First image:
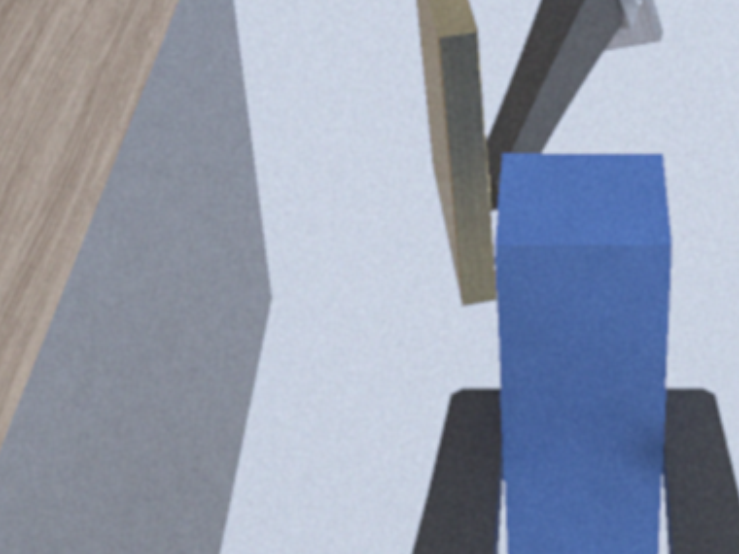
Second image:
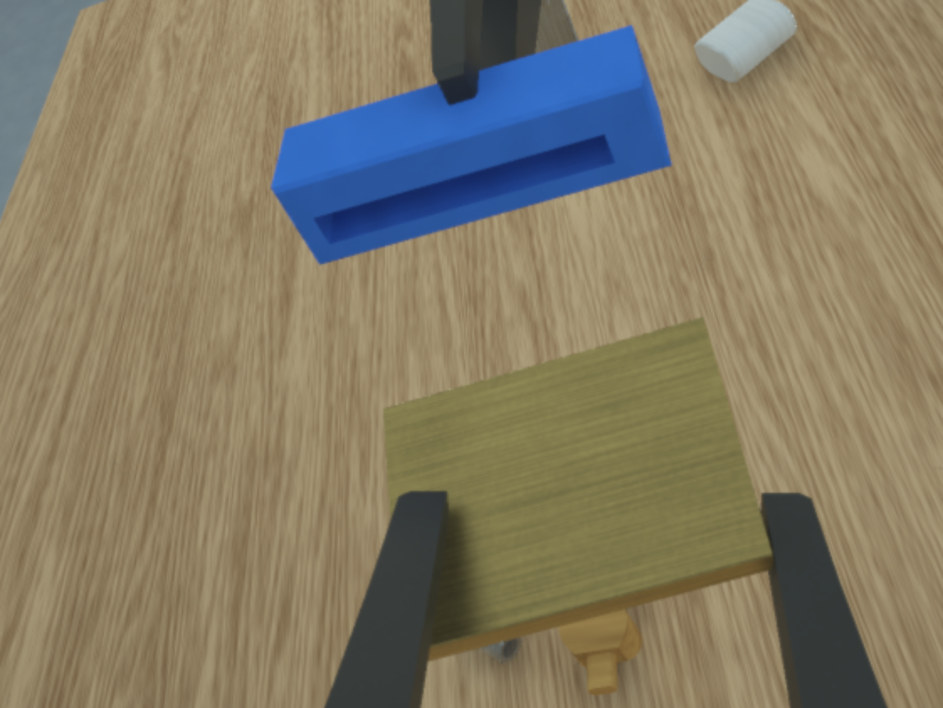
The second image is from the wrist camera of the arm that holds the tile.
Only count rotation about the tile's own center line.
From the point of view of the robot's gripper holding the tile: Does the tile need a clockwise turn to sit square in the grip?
yes
